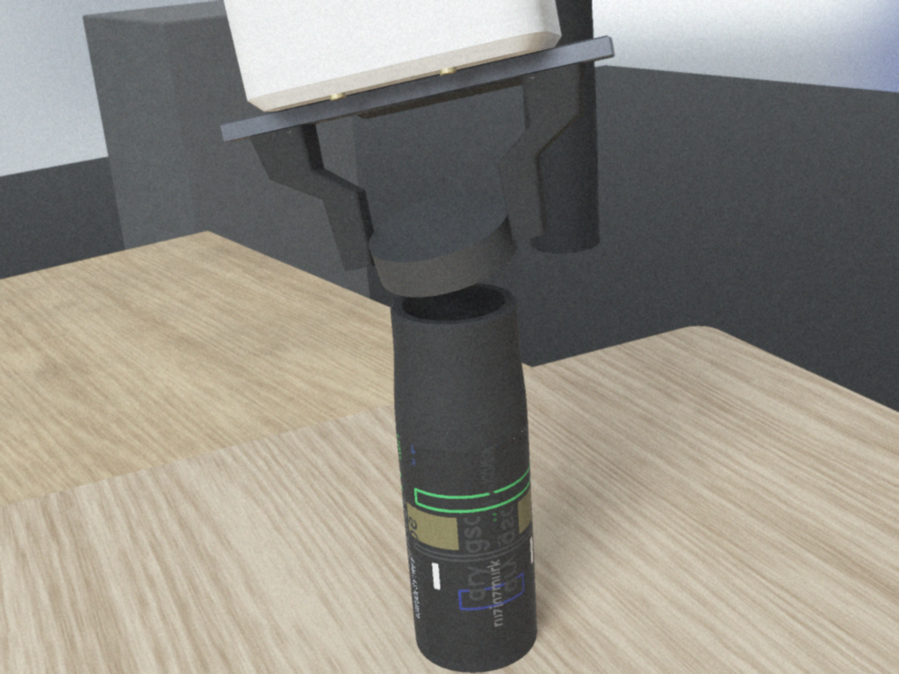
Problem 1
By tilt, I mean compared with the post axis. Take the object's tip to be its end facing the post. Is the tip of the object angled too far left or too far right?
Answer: Too far right
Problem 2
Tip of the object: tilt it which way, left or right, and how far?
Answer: 12° to the left
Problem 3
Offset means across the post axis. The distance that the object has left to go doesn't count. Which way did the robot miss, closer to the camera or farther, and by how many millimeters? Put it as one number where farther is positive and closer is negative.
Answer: -1.6 mm
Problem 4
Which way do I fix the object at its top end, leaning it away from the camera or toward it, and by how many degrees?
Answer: Away from the camera, 9°
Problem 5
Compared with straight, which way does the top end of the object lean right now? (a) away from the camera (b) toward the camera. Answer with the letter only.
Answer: b
